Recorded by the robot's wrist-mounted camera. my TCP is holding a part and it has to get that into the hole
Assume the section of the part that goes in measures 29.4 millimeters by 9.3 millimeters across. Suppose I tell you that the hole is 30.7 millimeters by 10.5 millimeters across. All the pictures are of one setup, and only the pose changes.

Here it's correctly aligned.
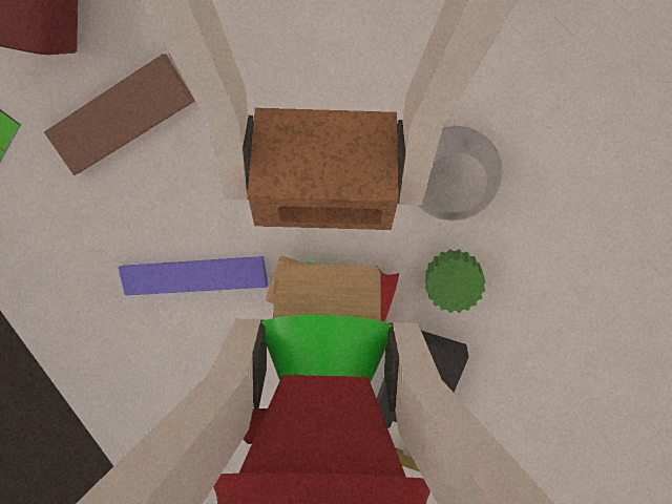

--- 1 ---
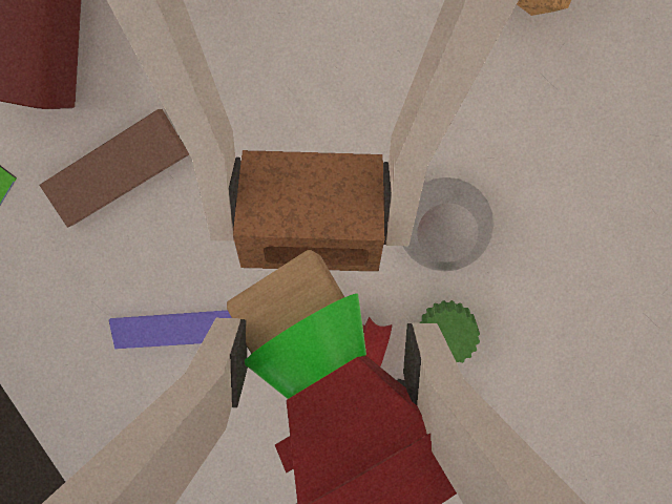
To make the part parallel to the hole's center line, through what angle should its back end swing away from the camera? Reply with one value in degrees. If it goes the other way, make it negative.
-9.6
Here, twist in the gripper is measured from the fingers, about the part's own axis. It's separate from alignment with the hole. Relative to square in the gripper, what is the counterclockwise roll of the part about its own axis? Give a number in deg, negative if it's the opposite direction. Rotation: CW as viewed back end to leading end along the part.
16.0
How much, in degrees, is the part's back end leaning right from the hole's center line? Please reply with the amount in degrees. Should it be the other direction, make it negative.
31.8
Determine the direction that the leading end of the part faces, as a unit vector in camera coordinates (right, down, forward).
[-0.50, -0.84, 0.23]

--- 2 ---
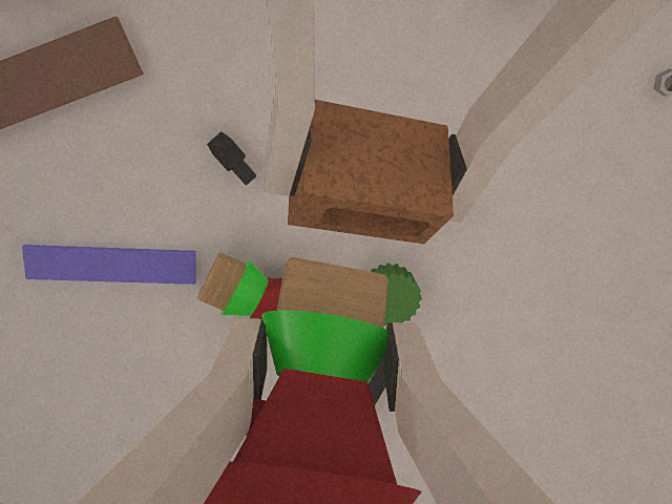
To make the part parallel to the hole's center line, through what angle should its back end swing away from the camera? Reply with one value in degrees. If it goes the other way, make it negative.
0.7
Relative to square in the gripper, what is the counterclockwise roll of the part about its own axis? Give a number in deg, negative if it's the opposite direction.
-9.6
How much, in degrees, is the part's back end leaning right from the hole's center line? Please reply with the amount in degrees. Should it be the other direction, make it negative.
-6.0
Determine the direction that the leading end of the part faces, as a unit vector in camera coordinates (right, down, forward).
[0.12, -0.91, 0.39]

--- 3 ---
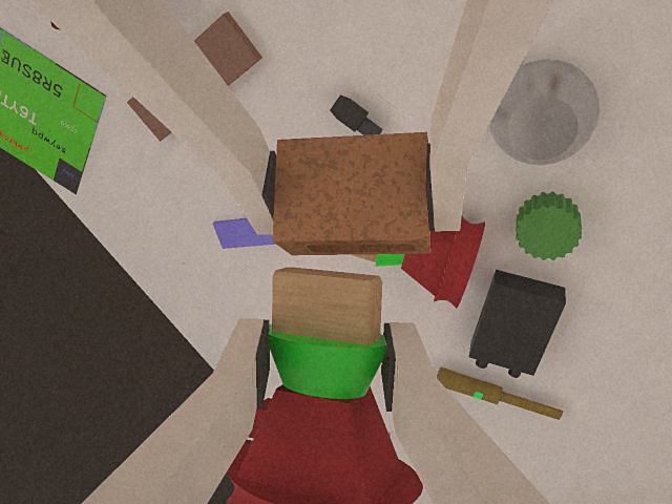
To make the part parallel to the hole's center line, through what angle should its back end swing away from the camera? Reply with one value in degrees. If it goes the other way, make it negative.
-18.7
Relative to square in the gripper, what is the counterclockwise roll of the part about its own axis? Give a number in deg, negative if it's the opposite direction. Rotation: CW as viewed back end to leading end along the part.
24.1
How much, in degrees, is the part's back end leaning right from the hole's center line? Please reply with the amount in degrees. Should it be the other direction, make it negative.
-0.5
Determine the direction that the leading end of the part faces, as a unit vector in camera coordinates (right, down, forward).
[0.03, -0.99, -0.14]

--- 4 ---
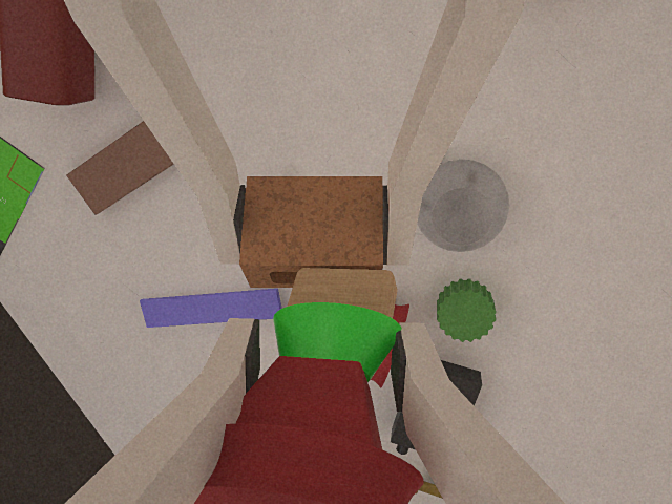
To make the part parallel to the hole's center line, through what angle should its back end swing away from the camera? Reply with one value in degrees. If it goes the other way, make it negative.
15.2
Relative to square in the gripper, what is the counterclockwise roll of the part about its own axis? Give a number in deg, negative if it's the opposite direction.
14.0
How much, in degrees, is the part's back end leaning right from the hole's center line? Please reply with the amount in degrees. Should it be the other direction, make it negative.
-10.5
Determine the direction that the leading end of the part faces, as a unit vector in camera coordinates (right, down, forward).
[0.20, -0.78, 0.60]

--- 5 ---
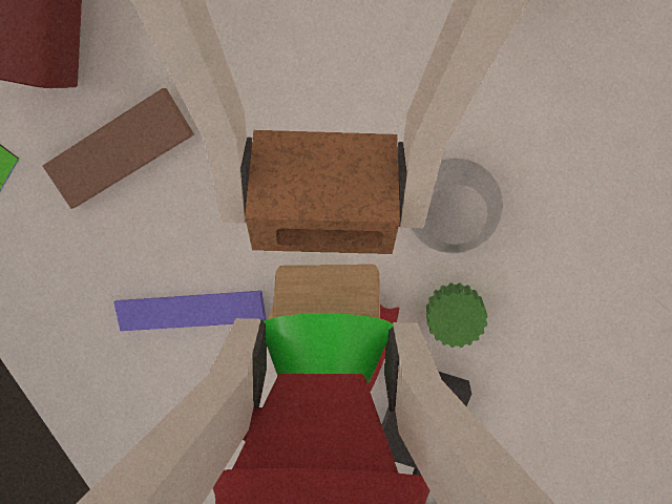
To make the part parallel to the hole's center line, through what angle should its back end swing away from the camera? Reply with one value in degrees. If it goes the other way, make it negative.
-2.0
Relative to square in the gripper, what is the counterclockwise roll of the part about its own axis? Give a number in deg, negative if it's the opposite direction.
7.1
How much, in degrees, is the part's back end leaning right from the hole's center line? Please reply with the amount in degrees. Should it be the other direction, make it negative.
-0.6
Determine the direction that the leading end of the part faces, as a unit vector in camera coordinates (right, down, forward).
[0.03, -0.91, 0.41]

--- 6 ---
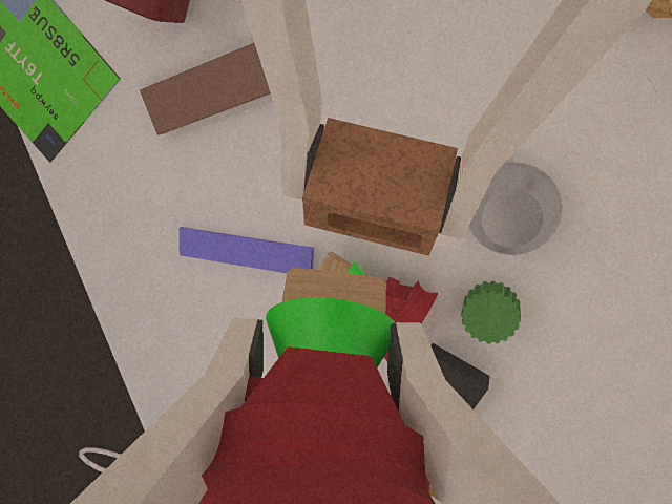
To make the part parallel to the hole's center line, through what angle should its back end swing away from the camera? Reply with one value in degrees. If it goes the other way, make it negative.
25.2
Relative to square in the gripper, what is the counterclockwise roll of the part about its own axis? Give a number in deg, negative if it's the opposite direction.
-3.6
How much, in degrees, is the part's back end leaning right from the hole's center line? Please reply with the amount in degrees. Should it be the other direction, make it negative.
7.5
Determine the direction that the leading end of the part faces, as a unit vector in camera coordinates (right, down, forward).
[0.07, -0.69, 0.72]

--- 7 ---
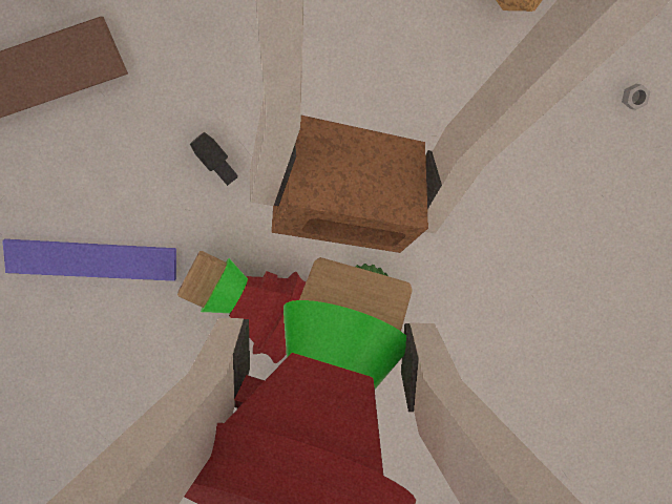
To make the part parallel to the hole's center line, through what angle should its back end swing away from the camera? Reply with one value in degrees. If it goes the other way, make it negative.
10.8
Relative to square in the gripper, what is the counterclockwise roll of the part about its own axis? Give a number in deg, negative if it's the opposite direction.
-1.4
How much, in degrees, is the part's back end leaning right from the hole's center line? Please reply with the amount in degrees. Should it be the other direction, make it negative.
-15.5
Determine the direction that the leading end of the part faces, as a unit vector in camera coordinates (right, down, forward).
[0.29, -0.81, 0.51]
